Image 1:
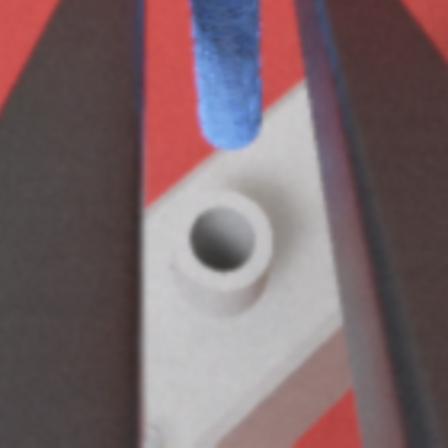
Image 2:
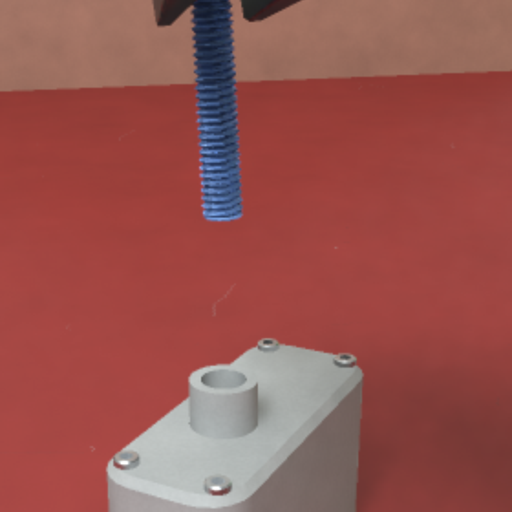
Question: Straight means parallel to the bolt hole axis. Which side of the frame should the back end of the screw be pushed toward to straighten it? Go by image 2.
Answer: Right
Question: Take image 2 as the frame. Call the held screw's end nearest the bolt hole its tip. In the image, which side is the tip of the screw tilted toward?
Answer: Right
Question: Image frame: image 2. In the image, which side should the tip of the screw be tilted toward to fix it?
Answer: Left
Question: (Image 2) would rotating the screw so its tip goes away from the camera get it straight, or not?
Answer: no
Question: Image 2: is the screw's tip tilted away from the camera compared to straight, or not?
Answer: yes
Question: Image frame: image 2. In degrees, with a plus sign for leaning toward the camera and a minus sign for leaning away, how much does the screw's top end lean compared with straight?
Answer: +1.6°
